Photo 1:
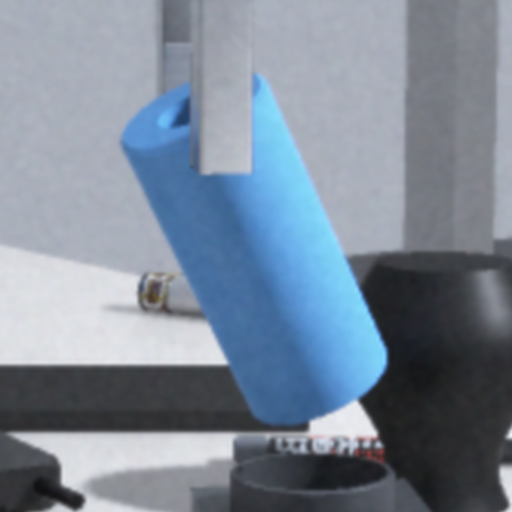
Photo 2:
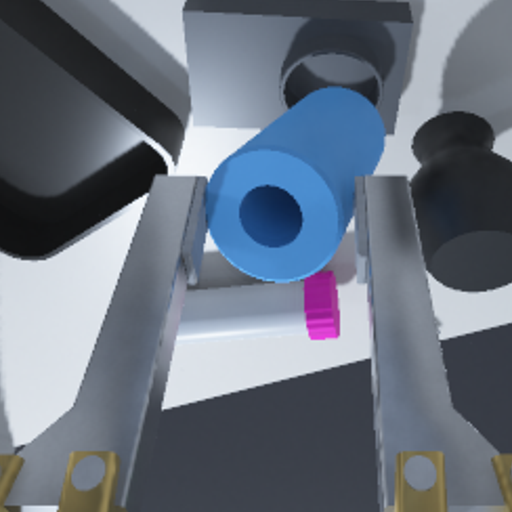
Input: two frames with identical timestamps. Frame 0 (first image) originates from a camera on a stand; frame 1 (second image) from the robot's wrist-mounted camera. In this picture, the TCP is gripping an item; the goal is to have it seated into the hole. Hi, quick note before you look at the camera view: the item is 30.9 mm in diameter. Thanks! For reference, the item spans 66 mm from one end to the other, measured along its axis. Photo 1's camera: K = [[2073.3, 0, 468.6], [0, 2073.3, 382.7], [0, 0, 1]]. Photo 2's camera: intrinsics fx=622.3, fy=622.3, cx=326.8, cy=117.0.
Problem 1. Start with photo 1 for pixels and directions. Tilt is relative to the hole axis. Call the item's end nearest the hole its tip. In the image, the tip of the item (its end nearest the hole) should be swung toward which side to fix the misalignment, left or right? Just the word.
left

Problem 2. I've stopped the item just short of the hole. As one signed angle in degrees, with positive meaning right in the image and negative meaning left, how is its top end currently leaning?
-22°

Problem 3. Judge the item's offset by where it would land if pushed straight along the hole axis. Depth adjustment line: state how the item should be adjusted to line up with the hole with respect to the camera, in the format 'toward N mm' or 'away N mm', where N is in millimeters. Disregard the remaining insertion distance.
toward 1.5 mm

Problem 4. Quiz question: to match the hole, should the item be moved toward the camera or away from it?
Toward it

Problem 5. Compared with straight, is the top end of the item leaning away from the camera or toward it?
Toward
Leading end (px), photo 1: (318, 379)
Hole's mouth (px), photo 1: (312, 471)
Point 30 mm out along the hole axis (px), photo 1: (312, 331)
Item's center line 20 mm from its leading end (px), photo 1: (281, 302)
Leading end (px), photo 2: (336, 136)
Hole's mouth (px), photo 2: (331, 93)
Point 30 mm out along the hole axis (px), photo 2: (332, 155)
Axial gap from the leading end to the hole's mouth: 19.5 mm
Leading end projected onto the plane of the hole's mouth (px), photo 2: (335, 97)
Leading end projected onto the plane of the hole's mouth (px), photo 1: (317, 469)
